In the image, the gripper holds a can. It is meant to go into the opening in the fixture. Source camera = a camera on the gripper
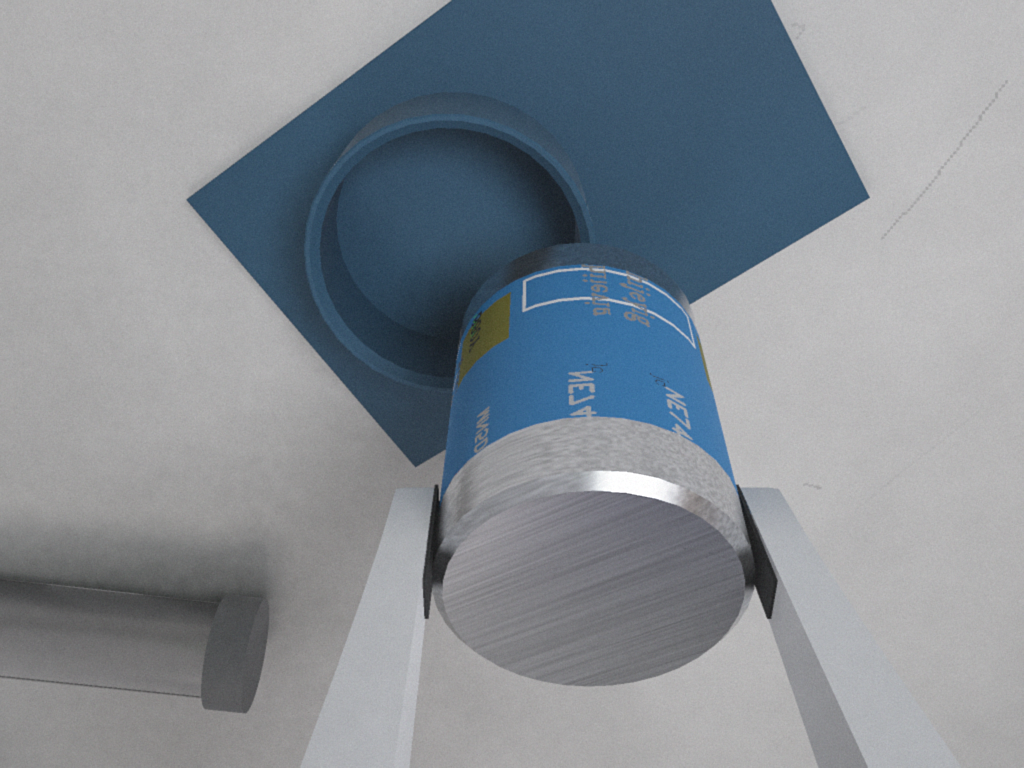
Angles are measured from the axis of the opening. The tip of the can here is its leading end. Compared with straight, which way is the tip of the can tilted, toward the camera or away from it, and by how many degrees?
Toward the camera, 10.5°
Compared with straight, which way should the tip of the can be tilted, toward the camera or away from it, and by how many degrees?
Away from the camera, 10.5°
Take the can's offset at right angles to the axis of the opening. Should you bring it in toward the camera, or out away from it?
In toward the camera
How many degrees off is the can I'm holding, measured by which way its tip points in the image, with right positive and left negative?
1.6°
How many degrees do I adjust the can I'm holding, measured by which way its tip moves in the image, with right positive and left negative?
-1.6°
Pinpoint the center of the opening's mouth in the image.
(450, 264)
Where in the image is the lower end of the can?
(577, 342)
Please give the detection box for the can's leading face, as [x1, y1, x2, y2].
[469, 247, 686, 424]
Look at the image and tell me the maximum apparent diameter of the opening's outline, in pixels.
264
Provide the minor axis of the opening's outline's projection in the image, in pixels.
249
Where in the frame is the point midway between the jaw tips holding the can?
(585, 501)
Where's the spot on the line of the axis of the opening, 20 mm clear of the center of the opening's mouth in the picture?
(445, 296)
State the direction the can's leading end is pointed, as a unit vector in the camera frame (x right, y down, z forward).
[0.03, -0.61, 0.79]
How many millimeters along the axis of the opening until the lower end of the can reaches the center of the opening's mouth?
11.7 mm
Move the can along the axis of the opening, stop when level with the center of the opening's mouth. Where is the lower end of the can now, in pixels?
(573, 321)
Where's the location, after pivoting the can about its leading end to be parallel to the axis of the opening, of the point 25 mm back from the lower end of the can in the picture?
(585, 394)
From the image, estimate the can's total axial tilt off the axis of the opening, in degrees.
10.6
